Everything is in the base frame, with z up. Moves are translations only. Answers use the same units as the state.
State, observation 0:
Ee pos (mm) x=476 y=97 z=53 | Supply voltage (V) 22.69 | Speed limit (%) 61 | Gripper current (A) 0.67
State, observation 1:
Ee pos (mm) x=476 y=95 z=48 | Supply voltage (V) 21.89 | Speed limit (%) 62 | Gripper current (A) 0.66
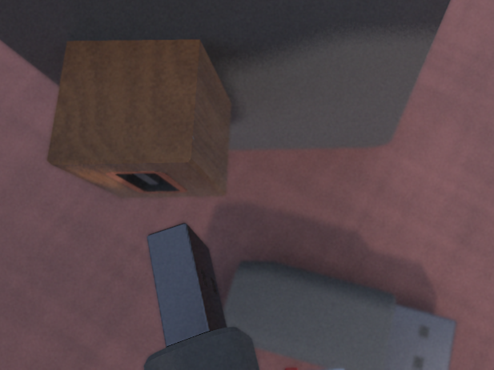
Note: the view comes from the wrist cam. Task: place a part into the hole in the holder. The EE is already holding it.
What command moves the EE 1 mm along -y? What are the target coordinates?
x=476 y=94 z=48
